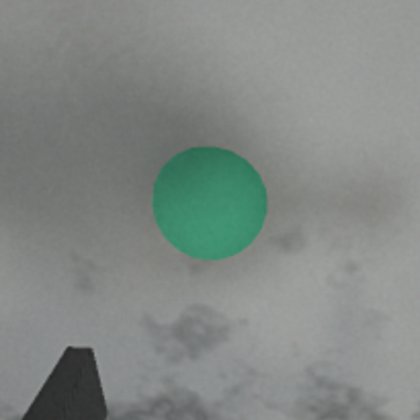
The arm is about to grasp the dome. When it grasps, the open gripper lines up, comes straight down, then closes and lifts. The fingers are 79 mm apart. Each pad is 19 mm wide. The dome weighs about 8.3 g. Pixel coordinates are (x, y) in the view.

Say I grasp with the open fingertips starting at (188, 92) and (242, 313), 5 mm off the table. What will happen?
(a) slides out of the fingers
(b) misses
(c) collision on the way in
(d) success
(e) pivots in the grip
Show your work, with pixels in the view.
Way in: clear.
The fingers overlap it by 14 mm from their tips.
Width at the pads: 36 mm
Once gripped, the pads press on it about 15° from head-on.
Weight: about 8.3 g
Center of mass: (208, 212), 2 mm horizontally from the middle of where it's gripped
The pads can hold that.
Answer: d
